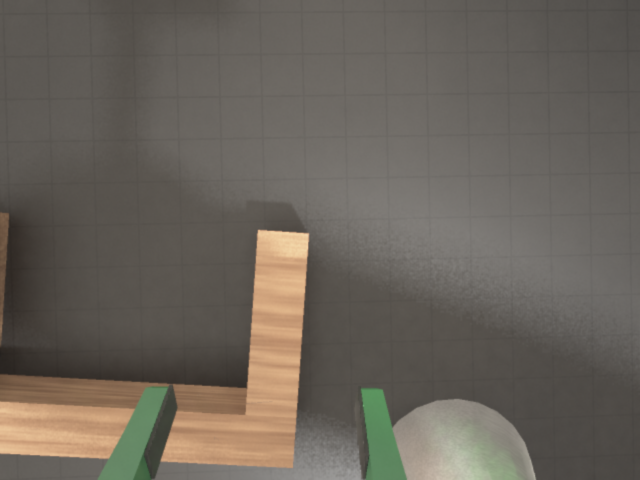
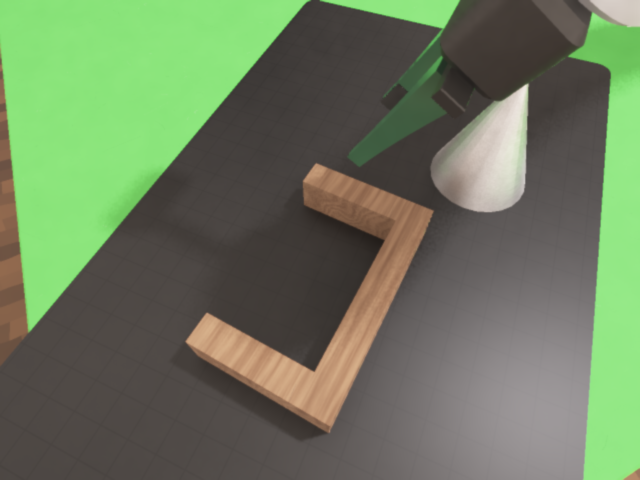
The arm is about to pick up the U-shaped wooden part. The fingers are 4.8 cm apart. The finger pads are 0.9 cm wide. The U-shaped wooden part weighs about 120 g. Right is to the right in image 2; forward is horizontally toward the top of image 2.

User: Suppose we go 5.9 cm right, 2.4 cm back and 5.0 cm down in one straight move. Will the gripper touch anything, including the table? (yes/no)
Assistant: no
